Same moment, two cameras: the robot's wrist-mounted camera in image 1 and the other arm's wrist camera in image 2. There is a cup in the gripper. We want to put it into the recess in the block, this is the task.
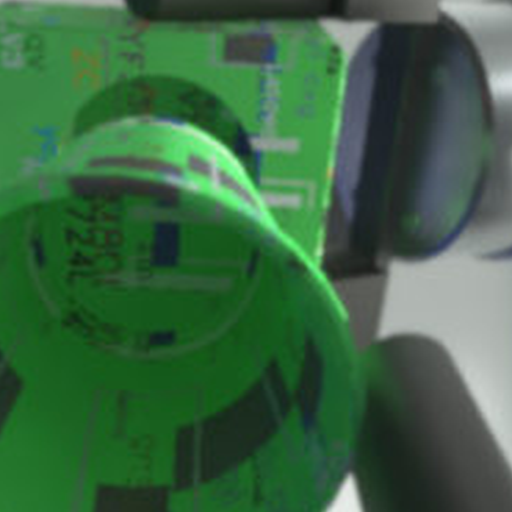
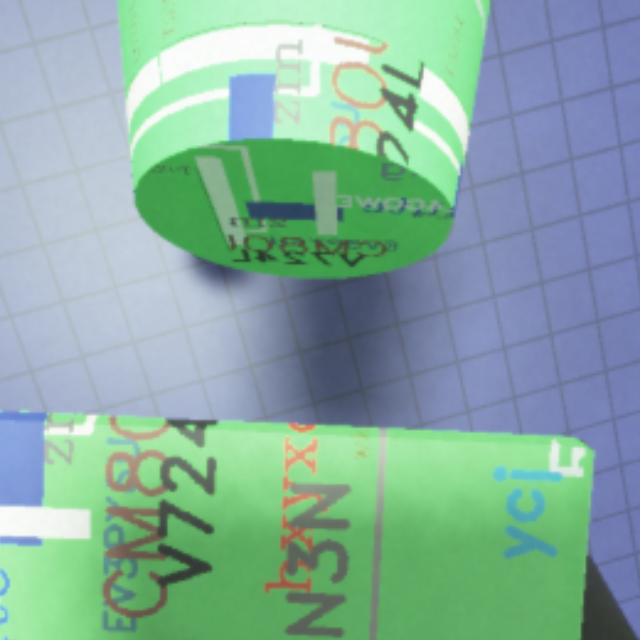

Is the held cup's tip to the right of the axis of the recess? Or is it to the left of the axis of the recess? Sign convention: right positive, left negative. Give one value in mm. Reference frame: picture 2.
0
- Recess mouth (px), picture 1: [157, 182]
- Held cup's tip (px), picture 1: [148, 233]
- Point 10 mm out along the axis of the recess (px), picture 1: [154, 197]
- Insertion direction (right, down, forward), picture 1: [0.01, -0.53, 0.85]
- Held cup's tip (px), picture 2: [296, 223]
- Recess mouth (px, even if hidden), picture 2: [288, 463]
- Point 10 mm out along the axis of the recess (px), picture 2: [291, 382]
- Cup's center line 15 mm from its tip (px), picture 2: [301, 94]
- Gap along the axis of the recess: 29 mm
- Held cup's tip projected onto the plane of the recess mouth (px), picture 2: [286, 463]
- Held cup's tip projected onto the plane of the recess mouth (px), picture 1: [156, 183]
